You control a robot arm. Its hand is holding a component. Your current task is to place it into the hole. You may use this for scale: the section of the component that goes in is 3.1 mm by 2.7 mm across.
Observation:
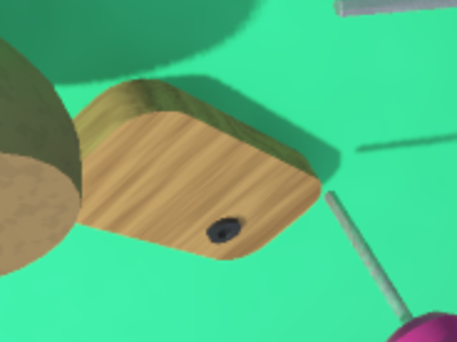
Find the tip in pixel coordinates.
(328, 194)

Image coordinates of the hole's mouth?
(225, 233)

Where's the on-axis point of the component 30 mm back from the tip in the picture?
(395, 300)

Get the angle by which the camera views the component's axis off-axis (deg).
61°

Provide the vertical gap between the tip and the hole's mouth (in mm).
2.4 mm

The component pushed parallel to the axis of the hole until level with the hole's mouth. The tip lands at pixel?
(323, 186)

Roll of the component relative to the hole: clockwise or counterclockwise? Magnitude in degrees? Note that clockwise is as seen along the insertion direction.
Can't tell exactly from this view: probably between 44° clockwise and 33° counterclockwise. A closer look or another angle would help.

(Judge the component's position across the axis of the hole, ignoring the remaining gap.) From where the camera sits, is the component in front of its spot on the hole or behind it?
behind
